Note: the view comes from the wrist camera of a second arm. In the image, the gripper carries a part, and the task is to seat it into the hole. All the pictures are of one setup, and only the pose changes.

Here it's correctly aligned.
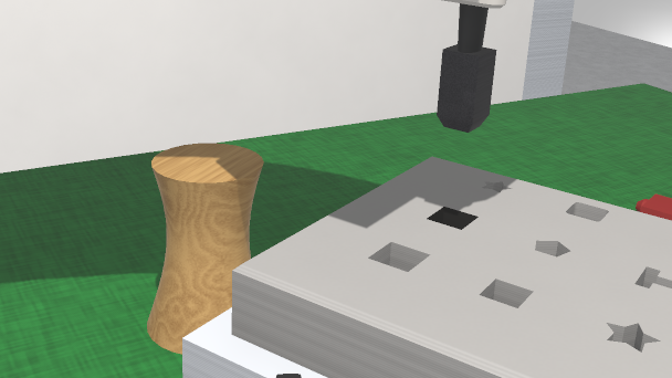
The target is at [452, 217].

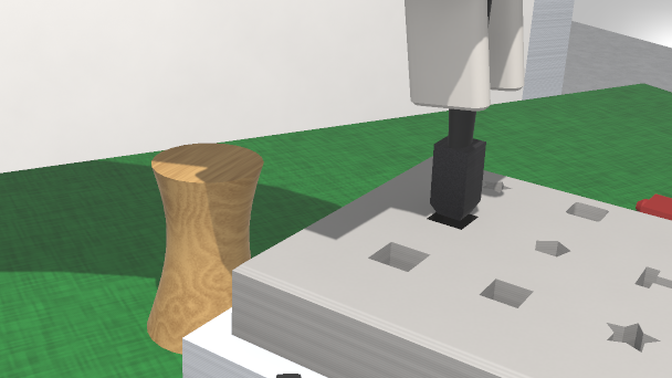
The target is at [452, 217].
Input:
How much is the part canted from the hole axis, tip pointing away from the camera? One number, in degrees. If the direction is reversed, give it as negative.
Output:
2.9
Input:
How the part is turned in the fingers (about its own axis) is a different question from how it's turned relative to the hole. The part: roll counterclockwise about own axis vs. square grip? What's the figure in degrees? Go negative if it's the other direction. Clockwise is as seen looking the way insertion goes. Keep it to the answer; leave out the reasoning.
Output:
-0.2
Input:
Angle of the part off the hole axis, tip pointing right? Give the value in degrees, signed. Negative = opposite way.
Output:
1.0
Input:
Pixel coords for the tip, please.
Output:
[454, 212]
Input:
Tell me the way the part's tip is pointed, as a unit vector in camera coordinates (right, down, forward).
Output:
[-0.04, 0.93, 0.36]
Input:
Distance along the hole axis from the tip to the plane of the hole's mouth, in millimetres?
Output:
0 mm

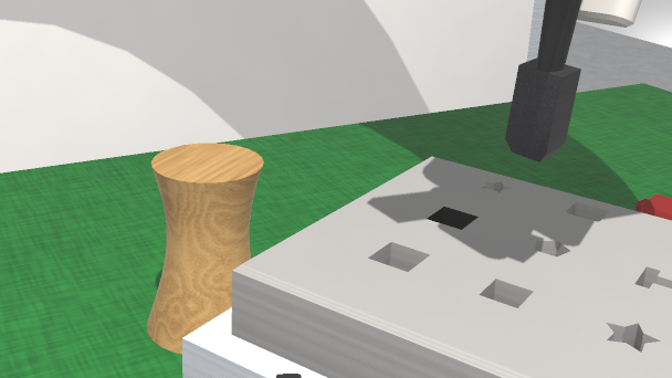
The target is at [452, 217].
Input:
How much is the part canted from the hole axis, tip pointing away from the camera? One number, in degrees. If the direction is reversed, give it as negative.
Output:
2.1
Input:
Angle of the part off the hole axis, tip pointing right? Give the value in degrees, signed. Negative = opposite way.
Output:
-3.5
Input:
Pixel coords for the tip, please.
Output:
[532, 153]
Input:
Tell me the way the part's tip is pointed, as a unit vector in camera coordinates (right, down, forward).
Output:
[-0.11, 0.93, 0.36]
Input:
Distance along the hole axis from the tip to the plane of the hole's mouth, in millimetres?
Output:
29 mm

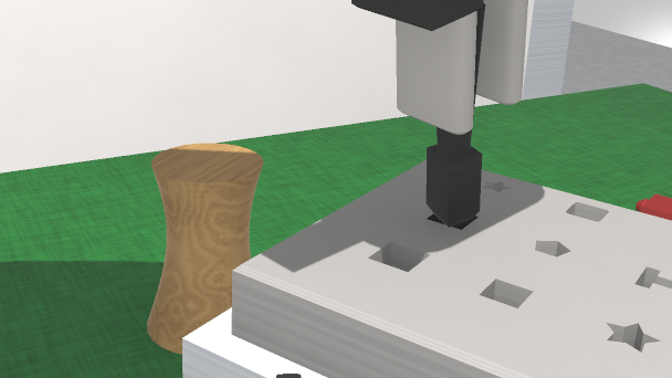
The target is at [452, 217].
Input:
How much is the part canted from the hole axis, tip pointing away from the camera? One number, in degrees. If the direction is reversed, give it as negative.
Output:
10.9
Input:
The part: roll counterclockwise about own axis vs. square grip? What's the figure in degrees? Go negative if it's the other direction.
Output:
-16.9
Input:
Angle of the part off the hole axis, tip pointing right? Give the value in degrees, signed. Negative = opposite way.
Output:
3.6
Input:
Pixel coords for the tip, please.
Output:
[452, 217]
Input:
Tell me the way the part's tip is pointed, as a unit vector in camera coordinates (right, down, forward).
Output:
[0.03, 0.88, 0.48]
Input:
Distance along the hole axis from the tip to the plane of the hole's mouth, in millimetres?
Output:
1 mm

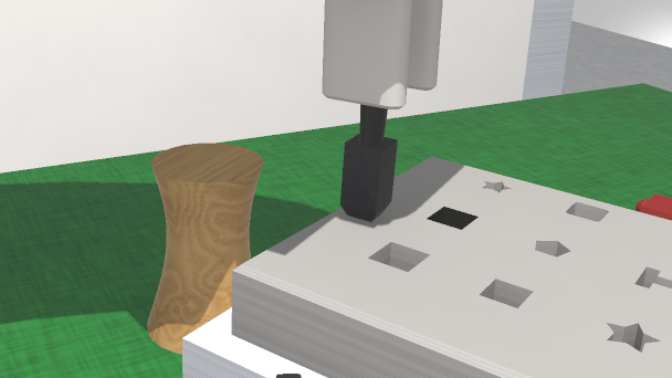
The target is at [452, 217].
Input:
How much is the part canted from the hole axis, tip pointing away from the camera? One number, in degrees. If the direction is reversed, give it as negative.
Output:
0.7
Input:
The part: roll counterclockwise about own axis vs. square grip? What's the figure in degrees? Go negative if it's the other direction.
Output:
0.0
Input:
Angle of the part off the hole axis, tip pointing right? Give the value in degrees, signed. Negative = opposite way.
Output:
-1.2
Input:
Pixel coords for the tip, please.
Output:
[365, 214]
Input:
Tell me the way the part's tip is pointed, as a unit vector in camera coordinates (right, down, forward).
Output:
[-0.08, 0.94, 0.33]
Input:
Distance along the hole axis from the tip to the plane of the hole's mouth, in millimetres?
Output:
2 mm

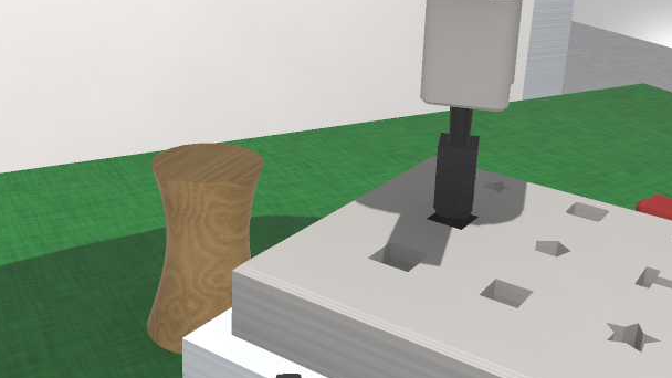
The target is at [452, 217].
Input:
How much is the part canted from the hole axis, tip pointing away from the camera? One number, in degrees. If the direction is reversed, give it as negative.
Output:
2.1
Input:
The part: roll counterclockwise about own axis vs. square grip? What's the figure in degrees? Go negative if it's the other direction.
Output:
3.3
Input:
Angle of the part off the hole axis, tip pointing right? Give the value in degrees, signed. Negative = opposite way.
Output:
1.0
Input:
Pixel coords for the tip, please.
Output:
[453, 212]
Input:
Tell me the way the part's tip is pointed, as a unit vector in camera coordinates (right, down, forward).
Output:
[-0.04, 0.94, 0.35]
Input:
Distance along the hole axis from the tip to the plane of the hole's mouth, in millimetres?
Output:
2 mm
